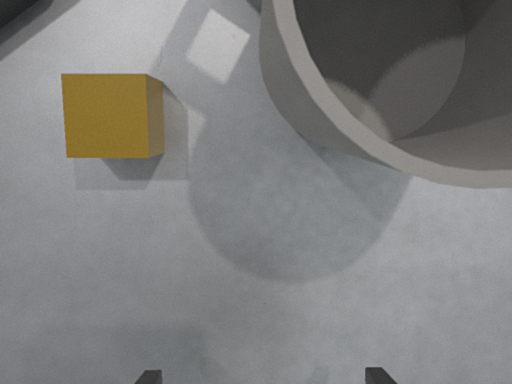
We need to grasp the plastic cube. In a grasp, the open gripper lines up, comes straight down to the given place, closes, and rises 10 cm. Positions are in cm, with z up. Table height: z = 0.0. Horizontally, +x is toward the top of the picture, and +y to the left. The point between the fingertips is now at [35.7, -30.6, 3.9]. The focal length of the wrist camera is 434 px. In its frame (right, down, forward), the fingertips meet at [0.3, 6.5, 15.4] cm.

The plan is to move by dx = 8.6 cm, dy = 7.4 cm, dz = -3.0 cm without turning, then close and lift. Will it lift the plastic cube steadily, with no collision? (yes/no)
yes
